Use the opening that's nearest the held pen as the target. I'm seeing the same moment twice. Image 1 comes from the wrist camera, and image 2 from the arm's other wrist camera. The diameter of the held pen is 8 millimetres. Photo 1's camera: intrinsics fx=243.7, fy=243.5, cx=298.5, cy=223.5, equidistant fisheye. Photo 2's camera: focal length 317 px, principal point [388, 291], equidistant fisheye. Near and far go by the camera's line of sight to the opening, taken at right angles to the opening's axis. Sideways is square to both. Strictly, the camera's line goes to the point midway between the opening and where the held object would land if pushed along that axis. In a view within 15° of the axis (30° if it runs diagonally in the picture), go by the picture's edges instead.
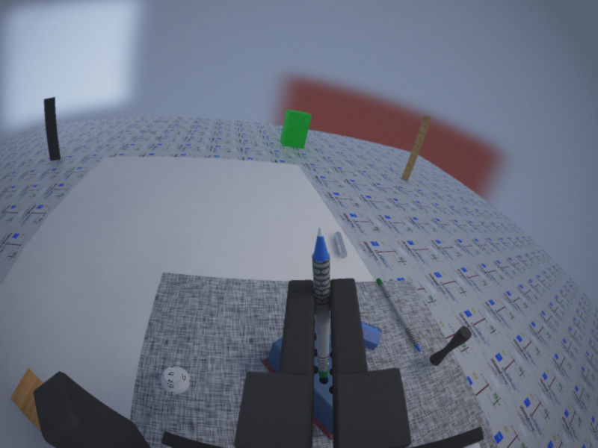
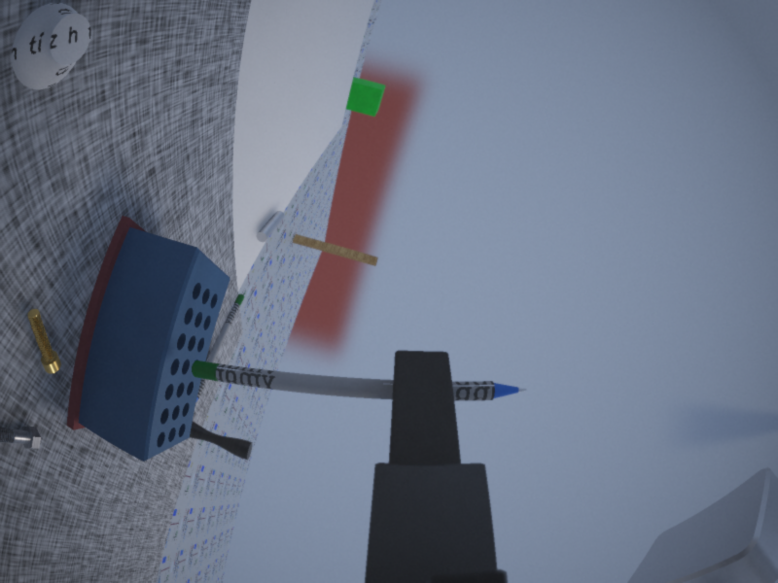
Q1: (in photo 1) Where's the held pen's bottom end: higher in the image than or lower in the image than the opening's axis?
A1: Higher
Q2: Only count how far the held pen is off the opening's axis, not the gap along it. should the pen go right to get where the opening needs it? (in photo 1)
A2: yes
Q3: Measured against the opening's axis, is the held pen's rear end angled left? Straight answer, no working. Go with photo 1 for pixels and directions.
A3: Yes
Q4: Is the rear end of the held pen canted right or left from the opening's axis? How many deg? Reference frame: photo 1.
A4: Left, 16.6 deg
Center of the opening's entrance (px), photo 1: [323, 379]
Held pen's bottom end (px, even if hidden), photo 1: [323, 373]
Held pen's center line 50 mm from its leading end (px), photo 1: [322, 347]
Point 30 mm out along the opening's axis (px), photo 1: [334, 367]
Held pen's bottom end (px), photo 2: [195, 368]
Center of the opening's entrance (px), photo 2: [174, 367]
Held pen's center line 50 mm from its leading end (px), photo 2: [292, 382]
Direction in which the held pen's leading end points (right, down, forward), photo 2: [-1.00, -0.04, 0.04]
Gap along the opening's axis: 12 mm
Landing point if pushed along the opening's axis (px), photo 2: [174, 360]
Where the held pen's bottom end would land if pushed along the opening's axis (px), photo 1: [319, 378]
